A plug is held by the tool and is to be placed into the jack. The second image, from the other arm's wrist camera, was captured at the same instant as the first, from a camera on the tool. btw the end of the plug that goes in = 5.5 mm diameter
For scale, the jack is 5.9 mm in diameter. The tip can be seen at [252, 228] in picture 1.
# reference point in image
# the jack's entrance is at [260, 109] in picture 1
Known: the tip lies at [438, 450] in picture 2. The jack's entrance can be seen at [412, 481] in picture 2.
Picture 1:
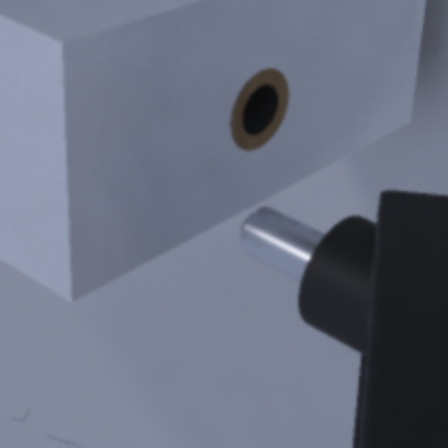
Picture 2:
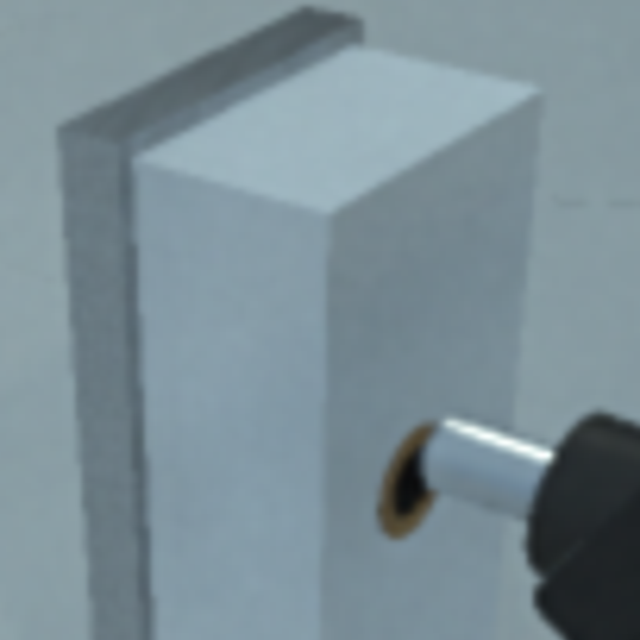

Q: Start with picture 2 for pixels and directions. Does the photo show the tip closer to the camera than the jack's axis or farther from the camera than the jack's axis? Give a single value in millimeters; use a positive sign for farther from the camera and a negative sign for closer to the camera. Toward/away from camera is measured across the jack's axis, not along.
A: -12
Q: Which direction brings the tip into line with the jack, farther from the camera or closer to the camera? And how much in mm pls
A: Farther, 12 mm
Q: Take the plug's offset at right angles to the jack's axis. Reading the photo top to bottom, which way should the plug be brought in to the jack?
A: Toward the bottom
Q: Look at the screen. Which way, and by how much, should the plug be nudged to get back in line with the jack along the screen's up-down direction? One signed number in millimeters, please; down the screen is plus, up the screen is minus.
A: +3 mm
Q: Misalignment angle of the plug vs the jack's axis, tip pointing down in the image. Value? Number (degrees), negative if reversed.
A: 0
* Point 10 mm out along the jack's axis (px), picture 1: [332, 141]
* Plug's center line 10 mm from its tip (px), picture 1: [328, 266]
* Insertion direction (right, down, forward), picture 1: [-0.82, -0.35, 0.46]
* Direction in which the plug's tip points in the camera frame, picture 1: [-0.82, -0.35, 0.46]
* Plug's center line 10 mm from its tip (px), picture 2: [559, 491]
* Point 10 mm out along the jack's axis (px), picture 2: [522, 520]
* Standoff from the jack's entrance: 7 mm
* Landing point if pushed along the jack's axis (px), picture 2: [355, 421]
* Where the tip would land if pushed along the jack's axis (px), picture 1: [200, 202]
